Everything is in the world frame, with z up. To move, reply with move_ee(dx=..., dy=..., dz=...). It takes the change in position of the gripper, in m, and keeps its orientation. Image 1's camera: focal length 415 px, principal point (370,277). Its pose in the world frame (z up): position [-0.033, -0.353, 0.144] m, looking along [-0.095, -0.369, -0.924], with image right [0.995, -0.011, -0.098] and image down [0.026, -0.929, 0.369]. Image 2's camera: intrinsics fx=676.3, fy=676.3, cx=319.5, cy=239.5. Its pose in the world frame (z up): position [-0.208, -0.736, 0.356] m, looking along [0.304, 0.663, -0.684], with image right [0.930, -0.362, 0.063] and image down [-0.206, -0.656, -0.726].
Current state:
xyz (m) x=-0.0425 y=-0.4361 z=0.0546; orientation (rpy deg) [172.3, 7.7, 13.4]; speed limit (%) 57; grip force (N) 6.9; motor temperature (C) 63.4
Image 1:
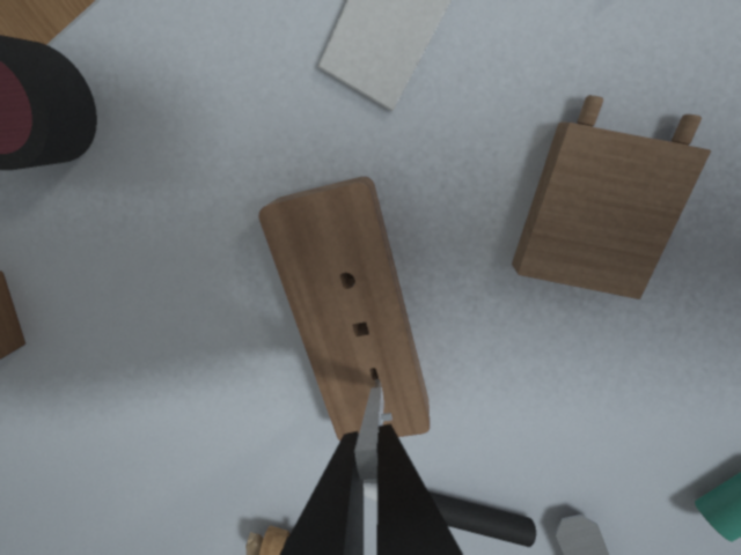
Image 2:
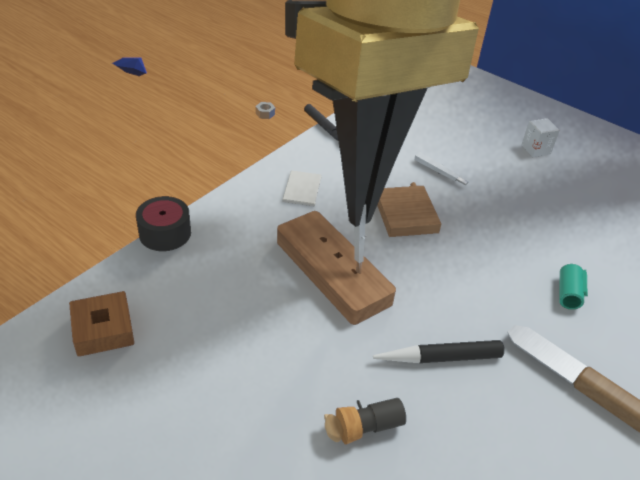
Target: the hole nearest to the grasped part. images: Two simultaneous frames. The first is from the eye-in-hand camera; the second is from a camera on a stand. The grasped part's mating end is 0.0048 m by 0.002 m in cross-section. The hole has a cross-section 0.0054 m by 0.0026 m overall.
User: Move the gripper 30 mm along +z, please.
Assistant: move_ee(dx=0.0000, dy=0.0000, dz=0.0300)

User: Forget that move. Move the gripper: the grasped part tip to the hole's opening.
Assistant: move_ee(dx=-0.0019, dy=0.0035, dz=-0.0018)
